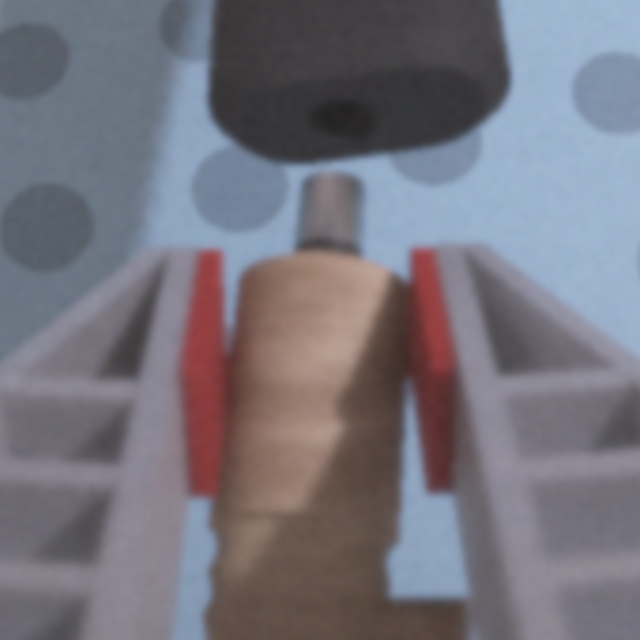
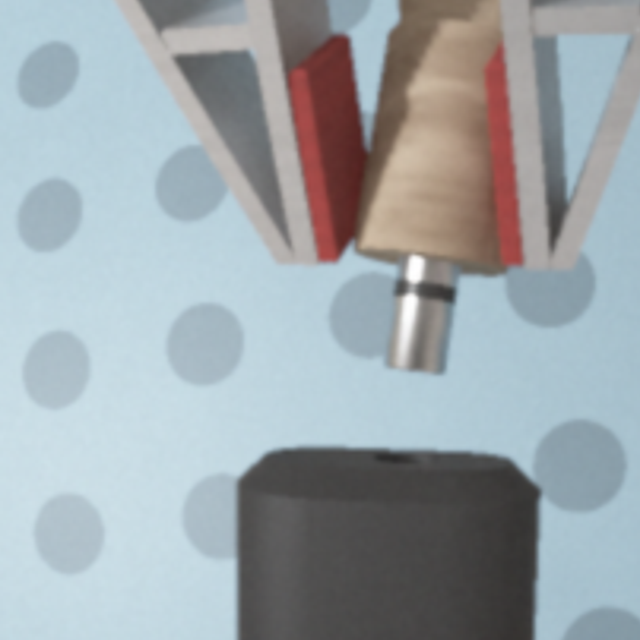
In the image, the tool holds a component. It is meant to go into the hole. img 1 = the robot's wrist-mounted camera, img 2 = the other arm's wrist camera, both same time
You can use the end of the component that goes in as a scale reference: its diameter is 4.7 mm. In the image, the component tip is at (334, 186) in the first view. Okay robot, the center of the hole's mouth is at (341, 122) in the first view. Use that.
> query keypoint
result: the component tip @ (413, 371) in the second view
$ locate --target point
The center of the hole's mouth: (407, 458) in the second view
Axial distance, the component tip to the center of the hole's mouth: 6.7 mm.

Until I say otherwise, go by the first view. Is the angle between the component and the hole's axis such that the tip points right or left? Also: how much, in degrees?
6° right
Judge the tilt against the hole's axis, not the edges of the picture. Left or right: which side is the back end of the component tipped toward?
Left
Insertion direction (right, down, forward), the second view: [-0.02, 1.00, -0.01]
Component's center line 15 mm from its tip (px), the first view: (316, 384)
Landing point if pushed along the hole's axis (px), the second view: (411, 460)
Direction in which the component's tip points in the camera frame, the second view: [-0.14, 0.98, -0.10]
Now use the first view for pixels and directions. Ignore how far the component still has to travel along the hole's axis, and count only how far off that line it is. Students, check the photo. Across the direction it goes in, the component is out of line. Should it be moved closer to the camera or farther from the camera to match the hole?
Farther
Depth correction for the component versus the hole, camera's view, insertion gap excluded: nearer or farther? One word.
farther
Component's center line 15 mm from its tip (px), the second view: (442, 174)
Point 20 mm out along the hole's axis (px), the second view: (413, 193)
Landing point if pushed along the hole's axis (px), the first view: (332, 112)
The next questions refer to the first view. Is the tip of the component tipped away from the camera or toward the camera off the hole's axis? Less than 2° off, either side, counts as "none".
Toward
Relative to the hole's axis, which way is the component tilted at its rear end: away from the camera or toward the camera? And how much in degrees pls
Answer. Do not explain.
6° away
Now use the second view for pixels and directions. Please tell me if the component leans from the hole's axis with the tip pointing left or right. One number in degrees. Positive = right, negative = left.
-7
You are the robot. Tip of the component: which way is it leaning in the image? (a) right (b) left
b
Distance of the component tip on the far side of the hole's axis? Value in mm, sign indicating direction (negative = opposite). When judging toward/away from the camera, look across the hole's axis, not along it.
-1.4
